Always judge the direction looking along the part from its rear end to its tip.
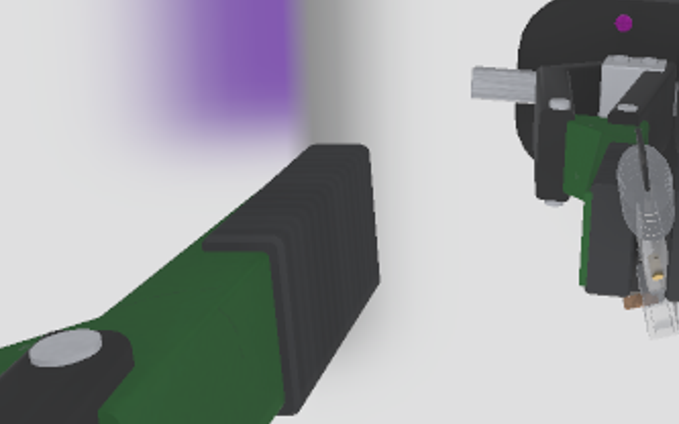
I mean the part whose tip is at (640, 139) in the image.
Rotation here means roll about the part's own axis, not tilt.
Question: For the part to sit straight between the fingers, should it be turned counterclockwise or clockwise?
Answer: counterclockwise
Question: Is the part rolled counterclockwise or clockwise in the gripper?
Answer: clockwise
